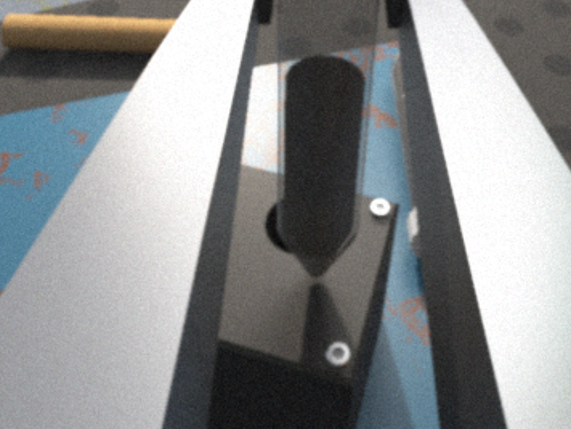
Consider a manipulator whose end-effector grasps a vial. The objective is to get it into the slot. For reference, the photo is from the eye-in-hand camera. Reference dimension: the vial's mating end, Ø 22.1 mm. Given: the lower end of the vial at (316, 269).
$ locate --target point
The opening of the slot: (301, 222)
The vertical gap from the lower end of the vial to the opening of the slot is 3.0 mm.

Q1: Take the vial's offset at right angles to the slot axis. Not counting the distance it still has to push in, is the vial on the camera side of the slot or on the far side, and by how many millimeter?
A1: On the camera side, 18 mm.
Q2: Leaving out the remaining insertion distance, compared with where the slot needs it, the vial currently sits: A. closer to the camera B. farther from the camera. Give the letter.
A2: A
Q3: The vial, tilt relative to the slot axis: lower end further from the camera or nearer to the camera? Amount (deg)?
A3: Nearer, 1°
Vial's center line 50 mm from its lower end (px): (322, 139)
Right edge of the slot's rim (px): (338, 223)
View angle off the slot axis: 38°
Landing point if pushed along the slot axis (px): (316, 275)
